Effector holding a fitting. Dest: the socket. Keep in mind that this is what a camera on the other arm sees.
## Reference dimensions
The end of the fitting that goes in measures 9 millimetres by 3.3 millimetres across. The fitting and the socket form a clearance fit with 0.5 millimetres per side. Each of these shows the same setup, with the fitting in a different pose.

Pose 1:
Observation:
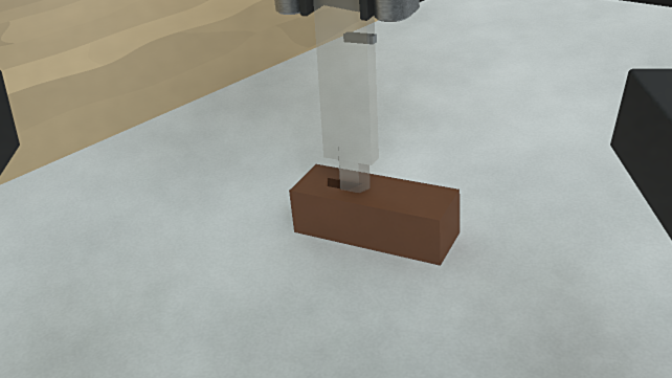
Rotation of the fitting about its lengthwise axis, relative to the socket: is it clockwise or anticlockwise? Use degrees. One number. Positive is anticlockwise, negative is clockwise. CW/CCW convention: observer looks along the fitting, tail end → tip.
0.4
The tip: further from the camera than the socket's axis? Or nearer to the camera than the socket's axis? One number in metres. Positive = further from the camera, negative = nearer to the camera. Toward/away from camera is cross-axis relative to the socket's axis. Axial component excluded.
-0.0036
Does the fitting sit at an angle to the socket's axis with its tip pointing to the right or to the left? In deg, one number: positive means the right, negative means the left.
-1.6
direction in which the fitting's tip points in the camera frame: [0.06, 0.92, 0.39]
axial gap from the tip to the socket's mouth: 0.0003 m

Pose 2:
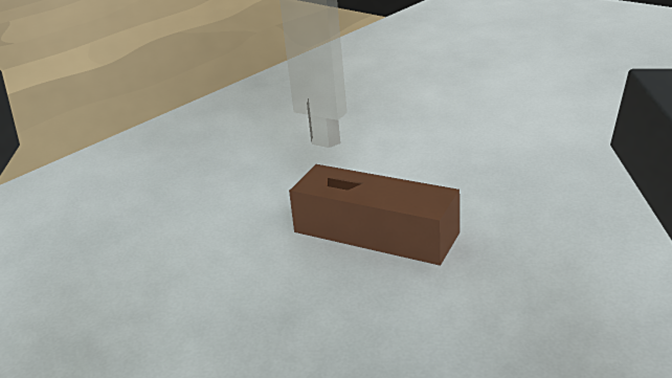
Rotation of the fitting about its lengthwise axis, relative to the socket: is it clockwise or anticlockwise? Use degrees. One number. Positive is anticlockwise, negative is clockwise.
-4.7
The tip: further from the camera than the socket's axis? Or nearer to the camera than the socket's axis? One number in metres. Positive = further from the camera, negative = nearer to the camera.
0.0034
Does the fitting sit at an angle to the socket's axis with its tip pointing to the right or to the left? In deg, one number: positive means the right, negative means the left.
0.5
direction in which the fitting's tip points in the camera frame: [0.10, 0.89, 0.44]
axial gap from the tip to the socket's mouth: 0.0112 m

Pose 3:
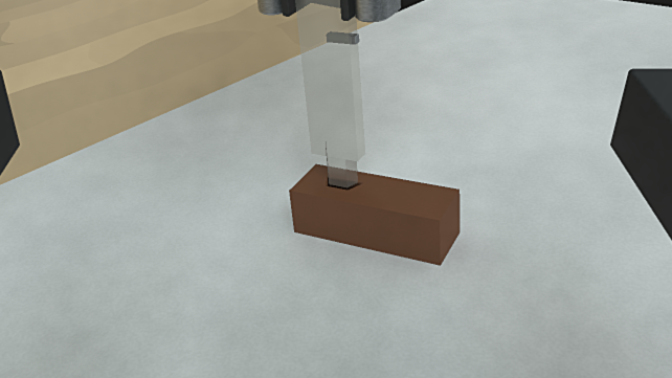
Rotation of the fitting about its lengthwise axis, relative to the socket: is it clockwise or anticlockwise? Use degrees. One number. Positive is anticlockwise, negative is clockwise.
0.0
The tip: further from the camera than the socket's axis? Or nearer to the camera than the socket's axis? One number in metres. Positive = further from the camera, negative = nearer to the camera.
0.0000
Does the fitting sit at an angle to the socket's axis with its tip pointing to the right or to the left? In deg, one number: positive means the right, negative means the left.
0.0
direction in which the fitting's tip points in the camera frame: [0.09, 0.89, 0.44]
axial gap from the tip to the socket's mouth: 0.0002 m

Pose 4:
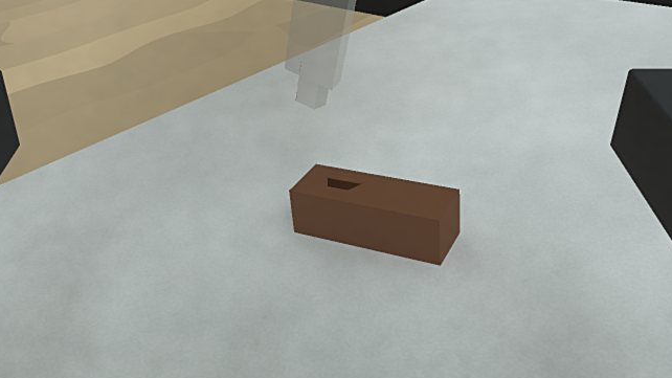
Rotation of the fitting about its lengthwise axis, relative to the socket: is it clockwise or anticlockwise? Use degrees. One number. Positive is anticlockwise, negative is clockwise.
-1.1
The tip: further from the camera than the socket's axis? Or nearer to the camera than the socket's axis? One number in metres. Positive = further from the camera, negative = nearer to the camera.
0.0036
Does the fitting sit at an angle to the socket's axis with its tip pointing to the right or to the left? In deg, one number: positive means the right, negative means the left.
-11.9
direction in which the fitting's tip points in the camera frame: [-0.13, 0.73, 0.67]
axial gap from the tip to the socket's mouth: 0.0239 m

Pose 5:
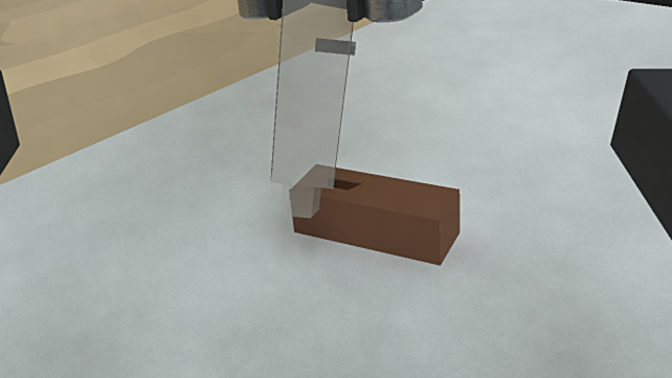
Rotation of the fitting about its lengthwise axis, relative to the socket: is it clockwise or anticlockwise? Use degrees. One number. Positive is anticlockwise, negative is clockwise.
25.4
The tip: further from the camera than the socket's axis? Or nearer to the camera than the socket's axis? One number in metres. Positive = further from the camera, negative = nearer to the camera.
-0.0306
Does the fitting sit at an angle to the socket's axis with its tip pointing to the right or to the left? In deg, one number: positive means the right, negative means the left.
-10.0
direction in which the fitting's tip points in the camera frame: [-0.09, 0.85, 0.51]
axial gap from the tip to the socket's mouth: 0.0113 m
